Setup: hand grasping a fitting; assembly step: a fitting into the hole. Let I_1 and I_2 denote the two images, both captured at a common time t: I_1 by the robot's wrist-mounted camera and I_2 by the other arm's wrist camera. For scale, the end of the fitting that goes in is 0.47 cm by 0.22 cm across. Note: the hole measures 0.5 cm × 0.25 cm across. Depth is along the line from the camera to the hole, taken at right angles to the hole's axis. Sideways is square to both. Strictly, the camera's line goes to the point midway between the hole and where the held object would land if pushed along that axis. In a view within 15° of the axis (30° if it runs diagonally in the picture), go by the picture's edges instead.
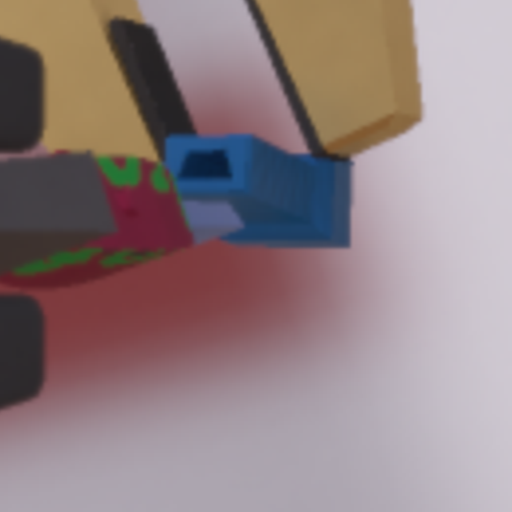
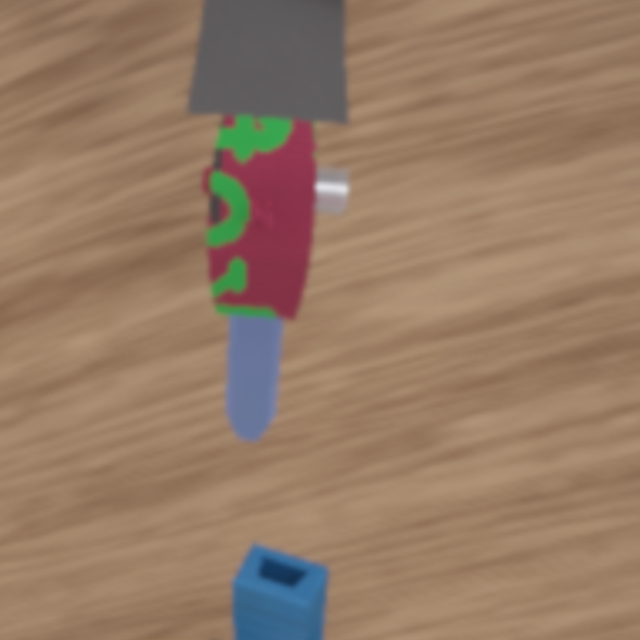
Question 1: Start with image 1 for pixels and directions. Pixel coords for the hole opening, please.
(205, 164)
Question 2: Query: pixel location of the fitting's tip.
(223, 223)
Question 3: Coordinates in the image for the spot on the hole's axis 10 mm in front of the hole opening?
(157, 143)
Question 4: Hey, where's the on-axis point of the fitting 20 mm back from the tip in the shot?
(110, 223)
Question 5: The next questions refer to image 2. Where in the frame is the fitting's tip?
(248, 436)
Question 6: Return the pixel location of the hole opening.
(280, 572)
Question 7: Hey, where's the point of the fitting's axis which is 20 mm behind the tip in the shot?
(260, 246)
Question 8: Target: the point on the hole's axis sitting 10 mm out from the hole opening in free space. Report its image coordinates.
(282, 502)
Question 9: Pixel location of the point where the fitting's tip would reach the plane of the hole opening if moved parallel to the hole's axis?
(249, 506)
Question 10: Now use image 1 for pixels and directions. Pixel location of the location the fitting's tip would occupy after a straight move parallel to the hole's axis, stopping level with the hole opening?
(268, 240)
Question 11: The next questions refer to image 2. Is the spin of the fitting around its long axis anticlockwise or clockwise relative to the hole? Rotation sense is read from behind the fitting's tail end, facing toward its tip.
anticlockwise
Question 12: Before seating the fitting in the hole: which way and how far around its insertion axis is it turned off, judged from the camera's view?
counterclockwise 19°
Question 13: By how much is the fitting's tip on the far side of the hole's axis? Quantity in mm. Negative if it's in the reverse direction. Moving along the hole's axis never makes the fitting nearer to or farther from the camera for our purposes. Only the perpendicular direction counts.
8.4
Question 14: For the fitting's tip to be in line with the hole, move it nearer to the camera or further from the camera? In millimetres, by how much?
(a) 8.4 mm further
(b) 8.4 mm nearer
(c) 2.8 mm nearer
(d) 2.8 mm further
b
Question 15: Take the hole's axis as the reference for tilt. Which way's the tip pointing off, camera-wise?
Toward the camera.
